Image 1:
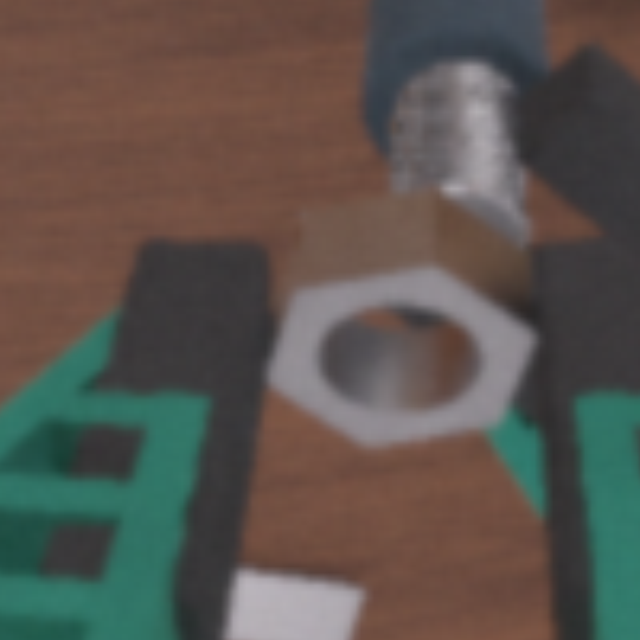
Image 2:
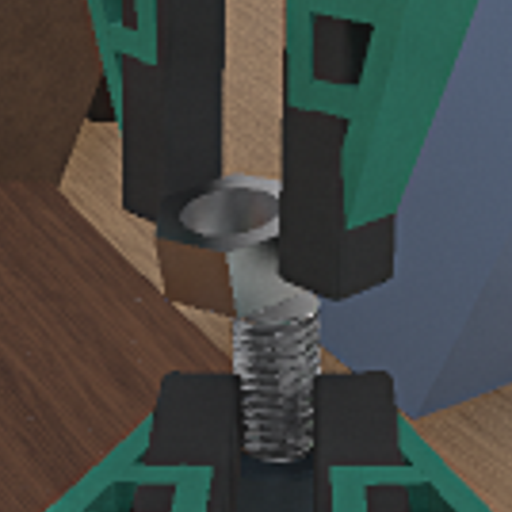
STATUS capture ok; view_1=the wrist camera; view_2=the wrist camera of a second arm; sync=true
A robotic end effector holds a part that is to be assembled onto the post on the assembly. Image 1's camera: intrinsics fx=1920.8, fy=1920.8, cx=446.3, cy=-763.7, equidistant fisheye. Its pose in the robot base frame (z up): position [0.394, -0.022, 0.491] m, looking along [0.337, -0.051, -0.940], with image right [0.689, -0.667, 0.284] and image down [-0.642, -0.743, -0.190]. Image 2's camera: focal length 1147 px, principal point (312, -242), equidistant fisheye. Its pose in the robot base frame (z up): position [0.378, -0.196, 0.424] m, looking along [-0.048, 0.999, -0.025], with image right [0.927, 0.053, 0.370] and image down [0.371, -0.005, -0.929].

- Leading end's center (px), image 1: (402, 277)
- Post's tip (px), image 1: (457, 243)
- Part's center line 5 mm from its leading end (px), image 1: (400, 325)
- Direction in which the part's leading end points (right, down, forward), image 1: [0.00, -0.21, 0.98]
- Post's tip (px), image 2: (274, 301)
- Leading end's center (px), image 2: (241, 275)
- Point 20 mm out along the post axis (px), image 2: (270, 134)
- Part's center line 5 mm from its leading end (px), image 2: (235, 238)
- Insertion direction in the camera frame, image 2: [0.01, 1.00, 0.00]
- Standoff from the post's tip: 2.4 mm
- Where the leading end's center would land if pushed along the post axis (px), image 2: (242, 294)
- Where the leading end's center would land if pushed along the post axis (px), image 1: (402, 258)
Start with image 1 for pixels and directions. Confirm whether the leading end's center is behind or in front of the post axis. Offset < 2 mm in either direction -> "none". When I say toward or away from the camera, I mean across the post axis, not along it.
none
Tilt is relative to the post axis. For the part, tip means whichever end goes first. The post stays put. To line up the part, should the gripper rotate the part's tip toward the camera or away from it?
Rotate the tip 8° away from the camera.
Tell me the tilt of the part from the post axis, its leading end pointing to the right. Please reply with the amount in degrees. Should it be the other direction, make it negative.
0
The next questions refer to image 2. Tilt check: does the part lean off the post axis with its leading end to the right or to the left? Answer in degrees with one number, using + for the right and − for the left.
6
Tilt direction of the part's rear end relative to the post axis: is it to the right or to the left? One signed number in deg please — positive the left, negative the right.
6
